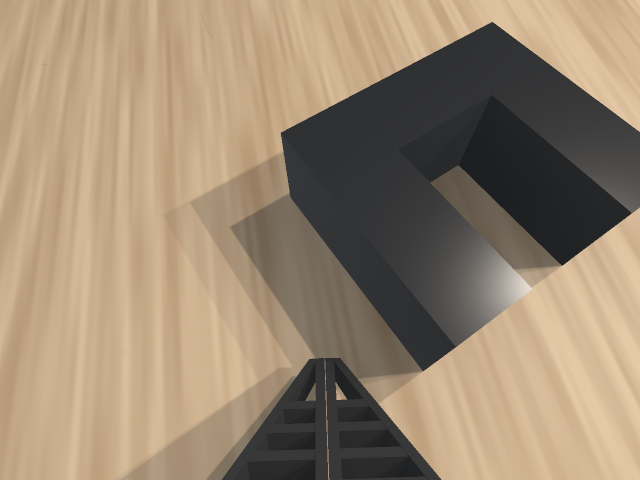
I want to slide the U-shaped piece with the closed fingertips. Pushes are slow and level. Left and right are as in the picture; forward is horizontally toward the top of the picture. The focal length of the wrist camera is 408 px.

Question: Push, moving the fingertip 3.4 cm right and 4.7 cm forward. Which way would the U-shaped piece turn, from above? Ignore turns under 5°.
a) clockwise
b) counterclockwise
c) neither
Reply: c

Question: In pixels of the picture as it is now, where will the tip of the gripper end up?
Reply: (433, 208)

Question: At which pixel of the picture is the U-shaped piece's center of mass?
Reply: (449, 175)

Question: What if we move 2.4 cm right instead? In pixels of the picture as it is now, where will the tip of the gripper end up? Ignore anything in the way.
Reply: (417, 366)

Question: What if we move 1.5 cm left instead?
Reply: (265, 367)

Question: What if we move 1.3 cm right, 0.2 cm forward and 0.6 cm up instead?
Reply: (377, 354)

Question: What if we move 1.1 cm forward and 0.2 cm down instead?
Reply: (324, 325)
